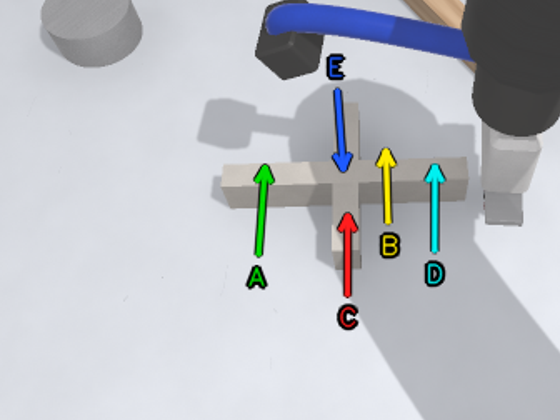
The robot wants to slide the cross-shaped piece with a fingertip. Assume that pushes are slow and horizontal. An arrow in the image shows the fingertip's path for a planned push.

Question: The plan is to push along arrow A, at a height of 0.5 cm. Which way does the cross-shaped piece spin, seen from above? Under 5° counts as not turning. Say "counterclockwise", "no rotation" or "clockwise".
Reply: clockwise
